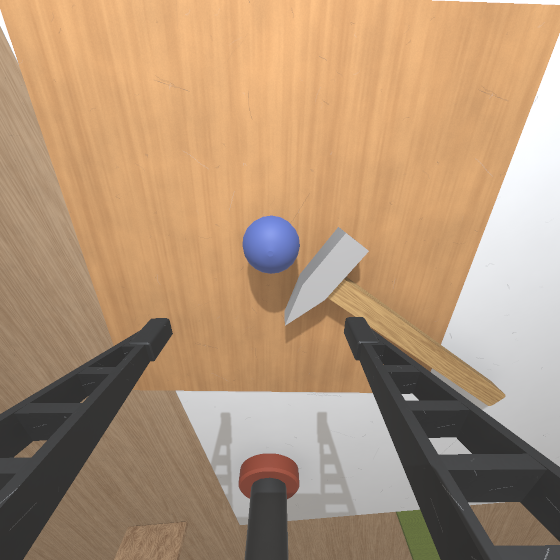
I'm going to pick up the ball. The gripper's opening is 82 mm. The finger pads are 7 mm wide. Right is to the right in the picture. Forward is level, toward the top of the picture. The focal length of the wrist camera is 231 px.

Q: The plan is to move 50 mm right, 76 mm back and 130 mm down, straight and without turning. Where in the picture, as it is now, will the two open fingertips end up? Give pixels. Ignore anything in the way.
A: [277, 314] and [350, 313]

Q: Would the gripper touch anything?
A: Yes

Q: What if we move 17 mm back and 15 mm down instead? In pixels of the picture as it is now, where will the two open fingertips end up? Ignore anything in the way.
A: [188, 335] and [333, 334]

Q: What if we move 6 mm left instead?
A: [158, 326] and [330, 325]

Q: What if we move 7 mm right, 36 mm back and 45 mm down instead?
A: [217, 331] and [331, 331]

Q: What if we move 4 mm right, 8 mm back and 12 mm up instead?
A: [173, 357] and [359, 356]

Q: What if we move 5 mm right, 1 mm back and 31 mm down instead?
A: [202, 297] and [339, 296]

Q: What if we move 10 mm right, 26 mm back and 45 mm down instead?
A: [219, 319] and [337, 319]

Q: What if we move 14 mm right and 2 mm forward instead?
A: [199, 322] and [373, 321]
